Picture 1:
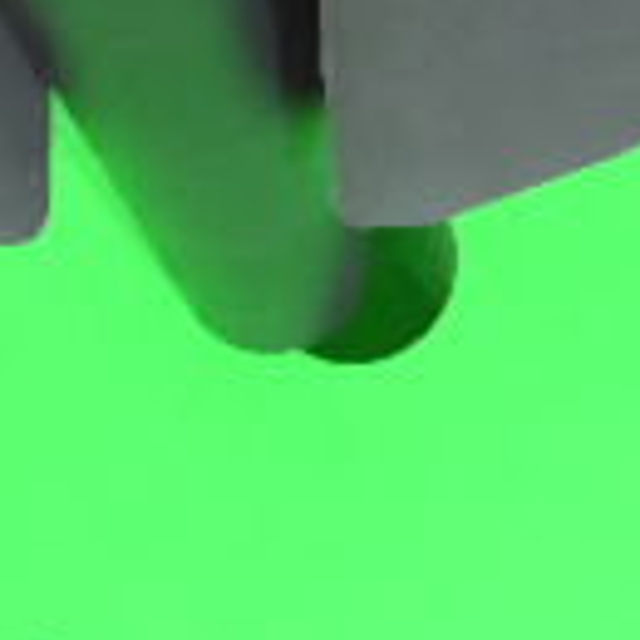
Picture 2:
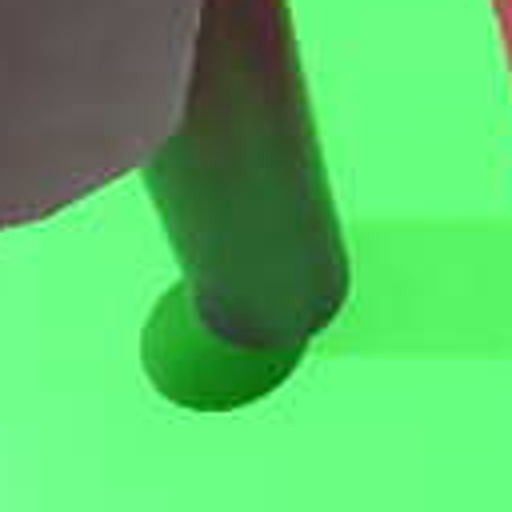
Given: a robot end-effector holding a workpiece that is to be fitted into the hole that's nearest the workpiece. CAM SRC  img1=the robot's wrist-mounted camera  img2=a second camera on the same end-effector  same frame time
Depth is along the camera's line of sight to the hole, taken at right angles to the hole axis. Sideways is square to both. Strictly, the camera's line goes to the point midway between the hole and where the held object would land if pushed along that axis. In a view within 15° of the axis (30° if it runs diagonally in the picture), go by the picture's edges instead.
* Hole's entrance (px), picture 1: (352, 259)
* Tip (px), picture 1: (270, 259)
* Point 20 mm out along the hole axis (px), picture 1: (350, 148)
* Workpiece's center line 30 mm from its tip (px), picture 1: (185, 38)
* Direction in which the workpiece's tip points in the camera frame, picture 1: [0.07, 0.00, 1.00]
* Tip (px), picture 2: (271, 282)
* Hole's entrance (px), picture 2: (224, 333)
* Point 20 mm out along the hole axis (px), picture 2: (121, 138)
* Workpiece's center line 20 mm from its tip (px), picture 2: (202, 68)
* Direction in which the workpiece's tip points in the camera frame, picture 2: [0.17, 0.44, 0.88]
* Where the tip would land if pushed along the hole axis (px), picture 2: (272, 286)
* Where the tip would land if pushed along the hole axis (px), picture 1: (271, 261)
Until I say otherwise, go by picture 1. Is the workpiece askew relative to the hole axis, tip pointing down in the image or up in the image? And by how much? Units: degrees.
Down, 2.1 deg
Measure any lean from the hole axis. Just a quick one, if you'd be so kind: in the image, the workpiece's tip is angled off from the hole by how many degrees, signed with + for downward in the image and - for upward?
+2.1°
